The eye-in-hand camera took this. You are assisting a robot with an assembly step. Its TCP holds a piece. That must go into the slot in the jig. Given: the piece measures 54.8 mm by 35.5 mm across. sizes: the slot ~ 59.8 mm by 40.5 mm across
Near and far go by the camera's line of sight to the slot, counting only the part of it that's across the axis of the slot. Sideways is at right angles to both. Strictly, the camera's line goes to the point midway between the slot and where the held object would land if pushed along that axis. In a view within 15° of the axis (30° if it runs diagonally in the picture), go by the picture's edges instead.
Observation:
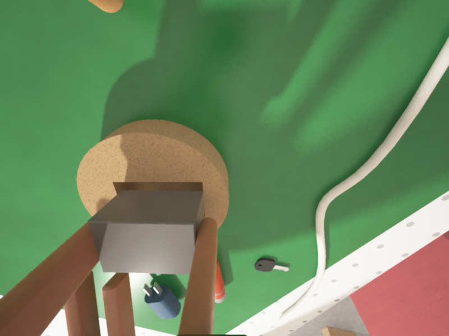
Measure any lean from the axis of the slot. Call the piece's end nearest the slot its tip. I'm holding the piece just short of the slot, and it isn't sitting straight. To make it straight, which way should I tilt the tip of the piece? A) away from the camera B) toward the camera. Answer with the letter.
B
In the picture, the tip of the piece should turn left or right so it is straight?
left
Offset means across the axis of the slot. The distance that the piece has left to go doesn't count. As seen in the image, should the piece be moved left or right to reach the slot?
Left
